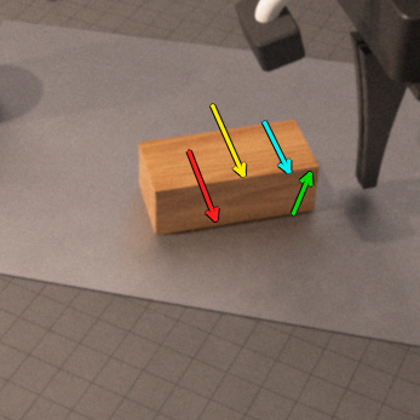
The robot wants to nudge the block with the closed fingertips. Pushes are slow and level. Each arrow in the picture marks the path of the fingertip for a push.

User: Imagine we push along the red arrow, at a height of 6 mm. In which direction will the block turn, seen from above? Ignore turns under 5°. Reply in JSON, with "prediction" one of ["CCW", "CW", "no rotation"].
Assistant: {"prediction": "CCW"}

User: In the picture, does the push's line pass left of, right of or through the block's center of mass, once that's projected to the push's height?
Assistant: Left of it

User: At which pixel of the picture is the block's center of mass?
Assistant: [226, 176]

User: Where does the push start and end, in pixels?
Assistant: From [189, 151] to [215, 219]
